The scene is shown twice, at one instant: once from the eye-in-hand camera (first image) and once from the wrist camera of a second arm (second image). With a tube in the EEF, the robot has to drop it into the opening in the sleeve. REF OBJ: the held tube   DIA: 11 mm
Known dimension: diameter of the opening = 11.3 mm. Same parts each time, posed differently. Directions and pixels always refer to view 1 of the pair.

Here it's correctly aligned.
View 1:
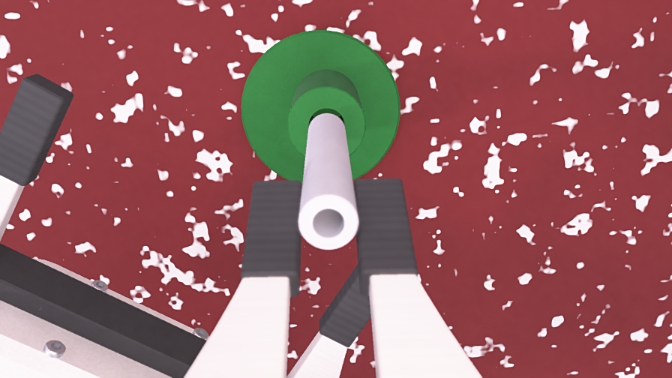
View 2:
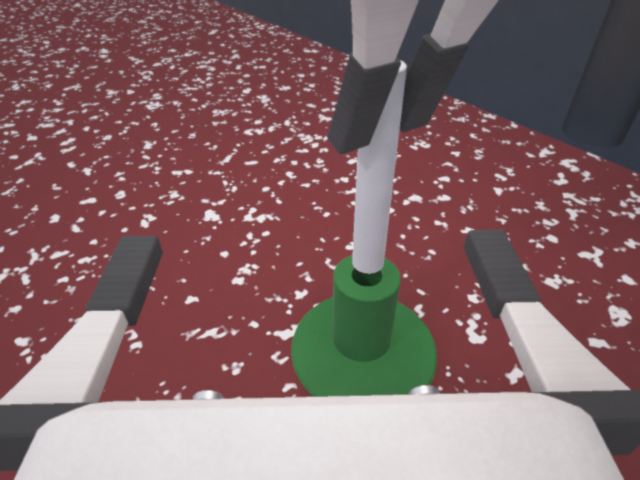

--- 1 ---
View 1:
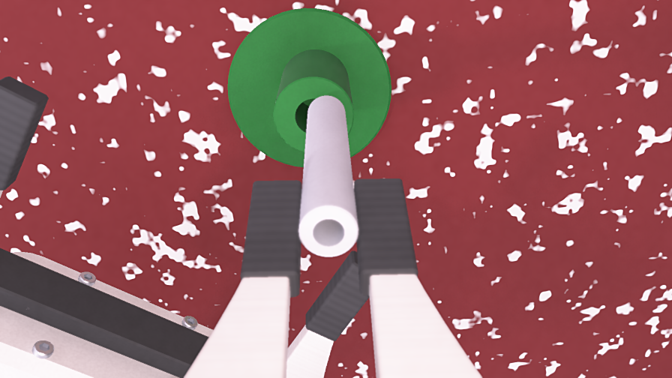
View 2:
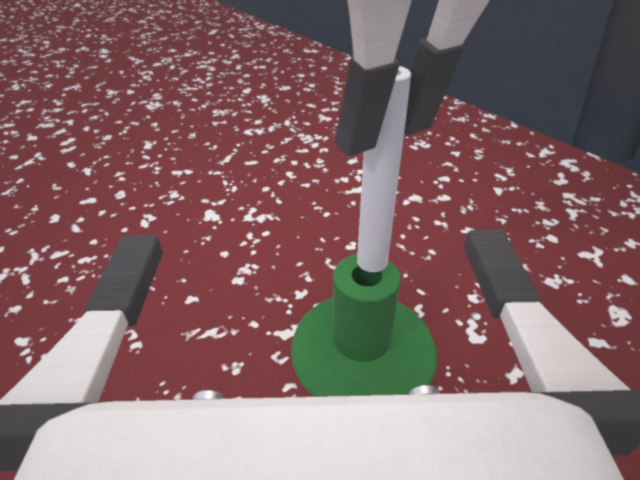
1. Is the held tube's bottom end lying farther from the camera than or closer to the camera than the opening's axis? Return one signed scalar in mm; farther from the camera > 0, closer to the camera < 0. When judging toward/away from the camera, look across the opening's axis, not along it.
-2.1

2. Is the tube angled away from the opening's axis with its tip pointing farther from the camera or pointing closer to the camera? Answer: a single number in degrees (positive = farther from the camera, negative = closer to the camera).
0
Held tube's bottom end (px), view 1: x=326, y=113
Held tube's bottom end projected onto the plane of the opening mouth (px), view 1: x=326, y=110
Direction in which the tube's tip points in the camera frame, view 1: [-0.02, -0.44, 0.90]
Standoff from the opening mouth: 3.3 mm
